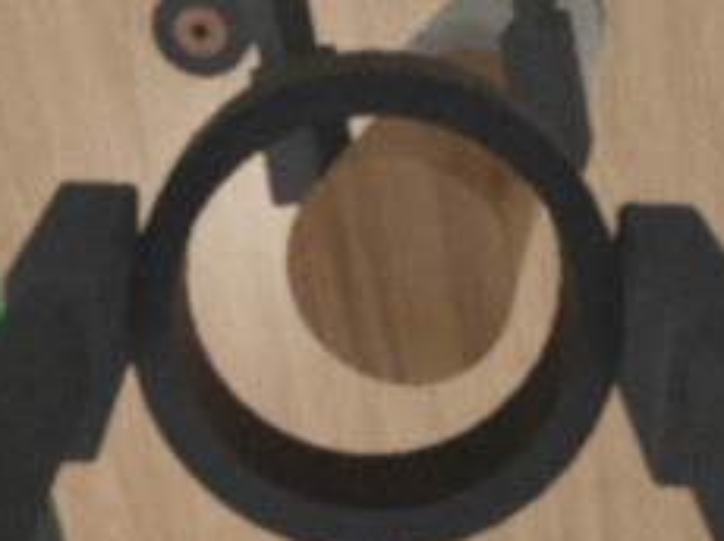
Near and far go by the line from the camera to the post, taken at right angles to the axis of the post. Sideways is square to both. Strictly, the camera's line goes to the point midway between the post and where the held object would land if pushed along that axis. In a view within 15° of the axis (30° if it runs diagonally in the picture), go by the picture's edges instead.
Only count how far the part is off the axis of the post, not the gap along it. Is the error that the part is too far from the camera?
No

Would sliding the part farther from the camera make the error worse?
No

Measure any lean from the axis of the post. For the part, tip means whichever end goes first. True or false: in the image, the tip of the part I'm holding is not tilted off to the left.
False

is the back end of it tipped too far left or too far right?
right

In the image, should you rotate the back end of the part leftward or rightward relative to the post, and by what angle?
Leftward, 13°

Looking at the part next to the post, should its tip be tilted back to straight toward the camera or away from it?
Its tip should be tilted back toward the camera.

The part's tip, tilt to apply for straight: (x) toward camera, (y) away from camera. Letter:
x
